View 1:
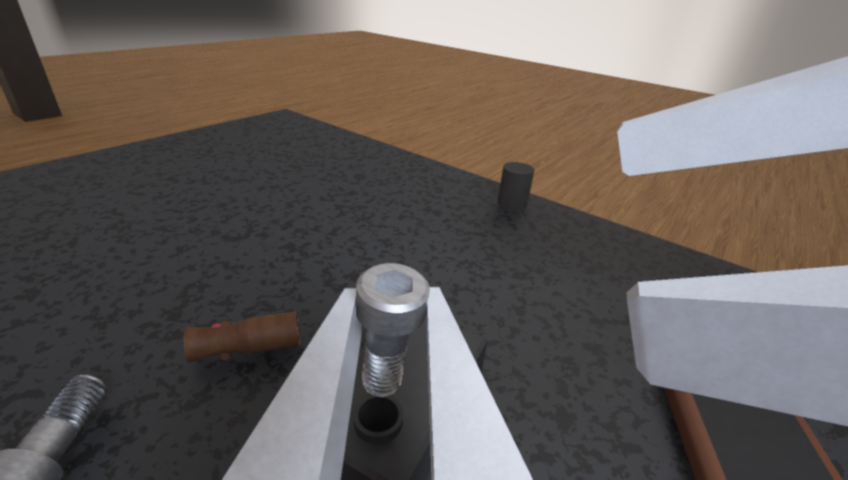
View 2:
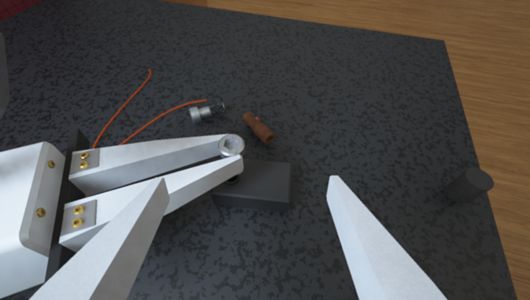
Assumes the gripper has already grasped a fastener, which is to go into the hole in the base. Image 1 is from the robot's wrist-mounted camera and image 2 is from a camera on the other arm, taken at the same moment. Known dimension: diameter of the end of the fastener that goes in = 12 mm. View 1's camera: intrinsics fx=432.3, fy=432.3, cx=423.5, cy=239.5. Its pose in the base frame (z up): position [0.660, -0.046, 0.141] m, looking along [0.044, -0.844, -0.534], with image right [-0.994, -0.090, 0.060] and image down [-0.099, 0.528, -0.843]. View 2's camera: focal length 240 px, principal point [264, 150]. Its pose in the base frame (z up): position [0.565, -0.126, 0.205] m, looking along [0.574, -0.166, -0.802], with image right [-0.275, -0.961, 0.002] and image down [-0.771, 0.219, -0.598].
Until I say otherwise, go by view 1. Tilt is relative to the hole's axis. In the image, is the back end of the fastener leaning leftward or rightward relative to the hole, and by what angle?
Rightward, 4°
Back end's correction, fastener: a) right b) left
b
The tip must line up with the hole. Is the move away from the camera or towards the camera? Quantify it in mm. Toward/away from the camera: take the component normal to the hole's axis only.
Towards, 5.6 mm
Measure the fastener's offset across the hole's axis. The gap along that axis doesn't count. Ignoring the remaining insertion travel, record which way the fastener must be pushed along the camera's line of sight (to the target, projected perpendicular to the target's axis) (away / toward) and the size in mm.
Toward, 5.6 mm
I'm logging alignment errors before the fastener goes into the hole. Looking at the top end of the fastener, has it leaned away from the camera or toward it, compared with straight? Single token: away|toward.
toward
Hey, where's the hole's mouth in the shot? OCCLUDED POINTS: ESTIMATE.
[378, 413]
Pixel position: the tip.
[381, 381]
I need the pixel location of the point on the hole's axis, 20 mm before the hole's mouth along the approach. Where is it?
[378, 368]
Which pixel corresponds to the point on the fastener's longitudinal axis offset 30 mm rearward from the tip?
[390, 308]
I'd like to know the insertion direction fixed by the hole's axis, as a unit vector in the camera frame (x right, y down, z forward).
[-0.06, 0.84, 0.53]
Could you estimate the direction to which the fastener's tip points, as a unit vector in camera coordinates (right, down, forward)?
[-0.14, 0.82, 0.56]
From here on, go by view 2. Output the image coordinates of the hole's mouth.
[230, 175]
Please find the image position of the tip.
[236, 169]
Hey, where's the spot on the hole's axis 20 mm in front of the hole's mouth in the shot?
[228, 162]
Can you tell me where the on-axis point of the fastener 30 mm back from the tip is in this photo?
[232, 150]
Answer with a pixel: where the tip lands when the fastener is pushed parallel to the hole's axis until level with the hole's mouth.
[237, 174]
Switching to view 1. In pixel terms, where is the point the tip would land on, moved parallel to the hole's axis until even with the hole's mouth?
[381, 398]
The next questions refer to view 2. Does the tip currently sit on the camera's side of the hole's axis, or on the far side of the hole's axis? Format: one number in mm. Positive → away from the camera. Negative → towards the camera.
0.4
